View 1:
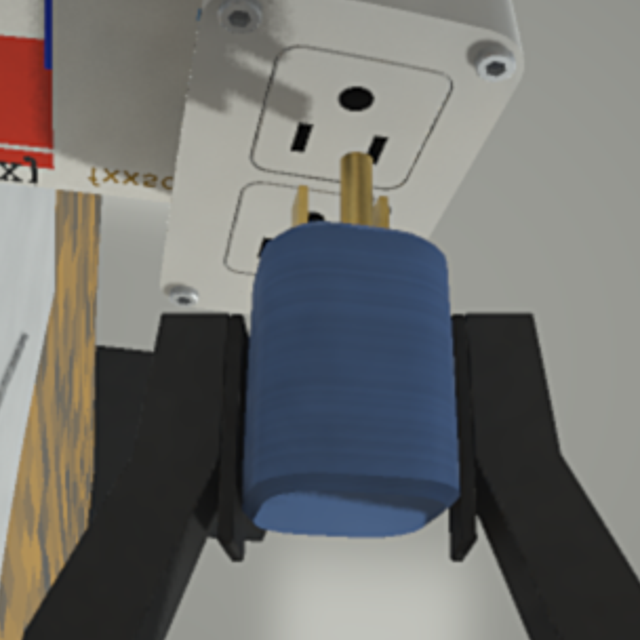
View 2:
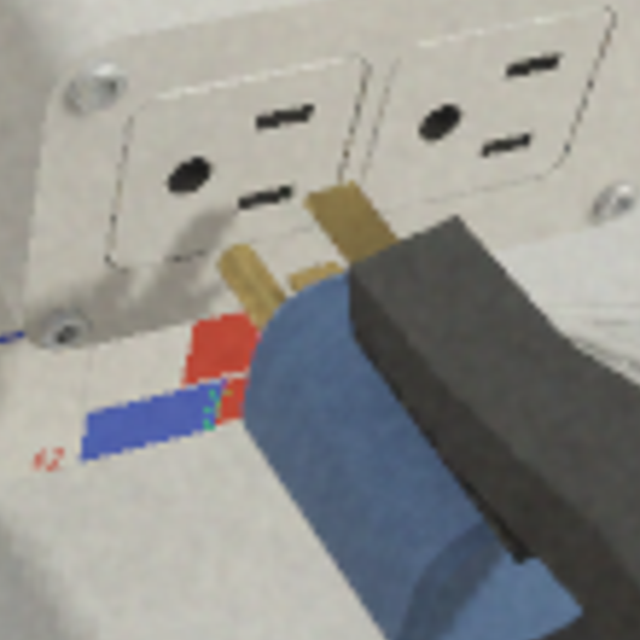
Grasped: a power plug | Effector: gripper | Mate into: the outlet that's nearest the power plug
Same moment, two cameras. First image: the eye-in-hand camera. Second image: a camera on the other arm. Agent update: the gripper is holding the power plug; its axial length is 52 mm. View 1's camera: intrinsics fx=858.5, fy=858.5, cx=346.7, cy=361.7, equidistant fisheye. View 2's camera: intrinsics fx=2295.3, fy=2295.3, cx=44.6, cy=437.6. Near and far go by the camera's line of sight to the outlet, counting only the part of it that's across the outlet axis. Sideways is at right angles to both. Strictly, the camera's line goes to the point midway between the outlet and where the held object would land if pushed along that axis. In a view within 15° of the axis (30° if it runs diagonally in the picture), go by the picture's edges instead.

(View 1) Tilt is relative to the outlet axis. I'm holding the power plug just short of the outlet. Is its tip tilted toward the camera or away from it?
Toward the camera.
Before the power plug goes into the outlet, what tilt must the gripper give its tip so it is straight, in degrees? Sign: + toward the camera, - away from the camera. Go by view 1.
-3°
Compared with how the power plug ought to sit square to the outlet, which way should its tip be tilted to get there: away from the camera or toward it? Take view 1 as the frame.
Away from the camera
